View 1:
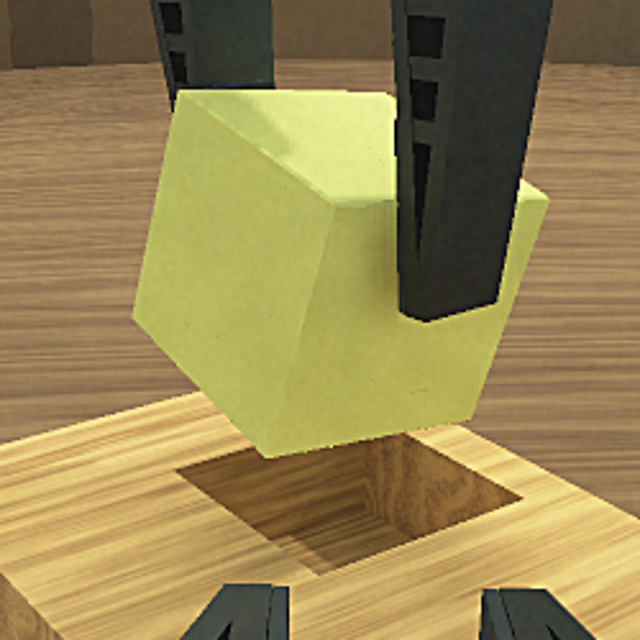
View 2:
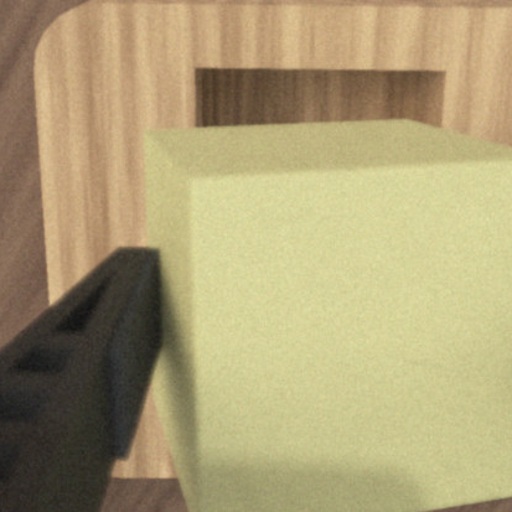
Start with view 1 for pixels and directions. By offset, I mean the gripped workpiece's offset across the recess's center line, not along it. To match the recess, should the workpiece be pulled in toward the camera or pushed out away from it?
Pulled in
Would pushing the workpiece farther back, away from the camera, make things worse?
Yes
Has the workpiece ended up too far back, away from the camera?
Yes
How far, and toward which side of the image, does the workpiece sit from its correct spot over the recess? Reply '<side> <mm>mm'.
left 7.6mm
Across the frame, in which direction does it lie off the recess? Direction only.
left
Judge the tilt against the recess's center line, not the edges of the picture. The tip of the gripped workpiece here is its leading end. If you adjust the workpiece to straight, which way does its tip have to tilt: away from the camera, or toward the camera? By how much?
Toward the camera, 7 degrees
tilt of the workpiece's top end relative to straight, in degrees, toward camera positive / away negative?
+7°
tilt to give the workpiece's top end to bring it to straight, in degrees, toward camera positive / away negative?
-7°
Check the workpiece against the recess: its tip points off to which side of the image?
Left
